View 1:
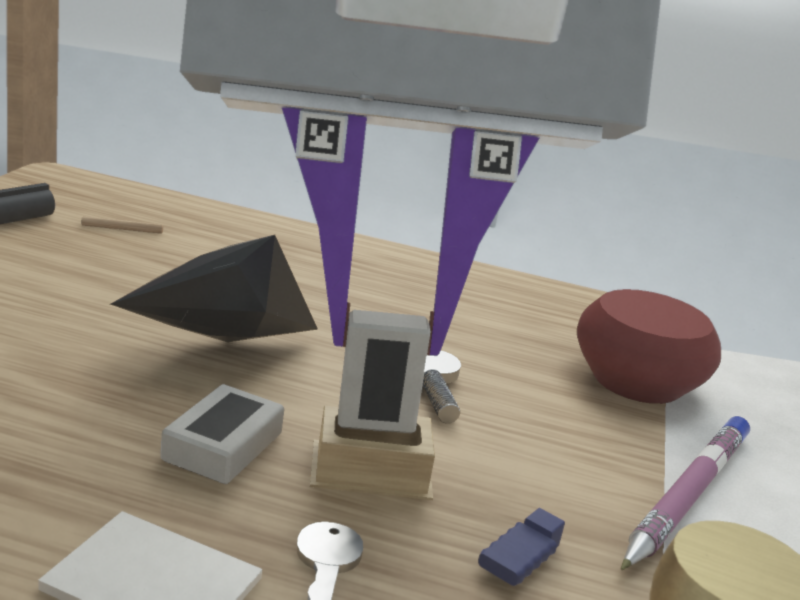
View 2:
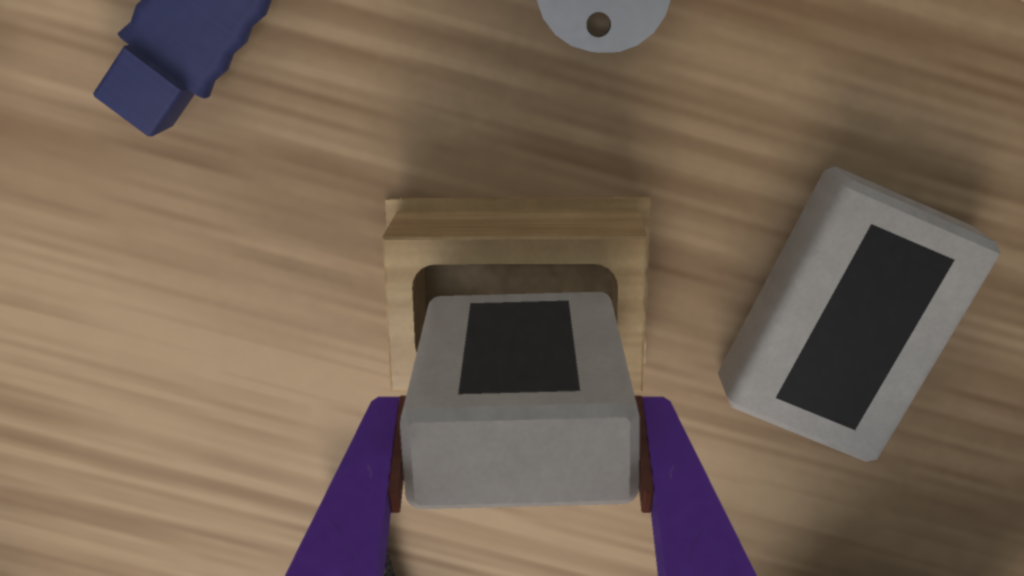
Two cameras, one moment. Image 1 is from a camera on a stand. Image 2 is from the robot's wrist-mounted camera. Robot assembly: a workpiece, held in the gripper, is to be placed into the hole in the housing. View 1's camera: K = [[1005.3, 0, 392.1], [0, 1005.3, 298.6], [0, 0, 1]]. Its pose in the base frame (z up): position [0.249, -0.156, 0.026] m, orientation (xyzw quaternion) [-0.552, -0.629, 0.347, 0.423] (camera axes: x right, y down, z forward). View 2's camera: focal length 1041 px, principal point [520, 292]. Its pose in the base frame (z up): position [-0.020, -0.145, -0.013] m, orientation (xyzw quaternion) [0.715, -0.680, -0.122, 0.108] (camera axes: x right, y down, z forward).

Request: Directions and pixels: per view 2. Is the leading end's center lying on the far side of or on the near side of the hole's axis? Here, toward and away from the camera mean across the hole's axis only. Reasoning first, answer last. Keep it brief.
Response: View 2: leading end at [520, 332], hole at [515, 316]
View 1: leading end at [376, 422], hole at [378, 429]
Let g be the gap along the axis, d the offset away from view 2's camera, and s the offset to the right in view 2
s ≈ 1.1 mm
In view 2 it looks 2.4 mm out along the axis: 0.34 g + 0.94 d - 0.01 s = 2.4
In view 1 it looks 2.3 mm out along the axis: 0.86 g + 0.52 d = 2.3
Solving: g = 1.4 mm, d = 2.0 mm
Final answer: far side
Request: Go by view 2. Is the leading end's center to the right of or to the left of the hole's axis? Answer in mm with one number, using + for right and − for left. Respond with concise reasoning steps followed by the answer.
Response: Leading end at [520, 332], hole at [515, 316]
Gap along the axis ≈ 1.5 mm
Pushed straight in, it lands at [521, 328]
Its miss has a component of 6.9 px right
Scale that way ≈ 6.15 px/mm
Offset = 6.9 / 6.15 = 1.1 mm
Final answer: +1.1
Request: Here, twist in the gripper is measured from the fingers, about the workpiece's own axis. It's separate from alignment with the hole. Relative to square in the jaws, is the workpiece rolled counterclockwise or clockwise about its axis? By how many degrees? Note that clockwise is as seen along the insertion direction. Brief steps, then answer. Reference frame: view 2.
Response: Across its leading end, its midline runs from [438, 334] to [603, 329]
Square in the fingers, that would run from [438, 332] to [603, 332]
So it's rolled about 2° counterclockwise
Final answer: counterclockwise, 2°
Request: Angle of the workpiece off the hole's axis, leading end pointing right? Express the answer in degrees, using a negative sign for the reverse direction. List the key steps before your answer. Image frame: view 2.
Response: Leading end at [520, 332]
30 mm back along its center line: [520, 414]
If it were straight, that would be at [514, 411]
The difference has a component of 6.4 px right
At about 7.44 px/mm, that's 6.4 / 7.44 = 0.9 mm
Its tail end leans asin(0.9 / 30) = 2° that way, so its leading end points left
Final answer: -2
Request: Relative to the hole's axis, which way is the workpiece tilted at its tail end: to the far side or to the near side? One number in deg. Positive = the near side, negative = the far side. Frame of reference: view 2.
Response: -1
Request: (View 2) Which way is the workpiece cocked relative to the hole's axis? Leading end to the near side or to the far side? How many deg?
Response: near side, 1°
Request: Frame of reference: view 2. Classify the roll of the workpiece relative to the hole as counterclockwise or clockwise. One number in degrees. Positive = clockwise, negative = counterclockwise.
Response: -1
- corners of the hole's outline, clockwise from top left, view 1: [335, 412], [420, 422], [422, 447], [333, 437]
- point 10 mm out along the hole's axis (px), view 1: [381, 406]
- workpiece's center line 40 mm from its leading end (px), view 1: [388, 327]
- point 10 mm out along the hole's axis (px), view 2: [513, 339]
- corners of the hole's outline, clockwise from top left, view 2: [411, 264], [618, 263], [616, 367], [415, 367]
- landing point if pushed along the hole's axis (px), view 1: [375, 426]
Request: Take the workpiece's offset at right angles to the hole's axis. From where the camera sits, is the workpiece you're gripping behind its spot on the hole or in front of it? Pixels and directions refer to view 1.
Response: Behind
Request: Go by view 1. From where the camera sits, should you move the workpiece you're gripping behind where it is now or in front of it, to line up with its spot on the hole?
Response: In front
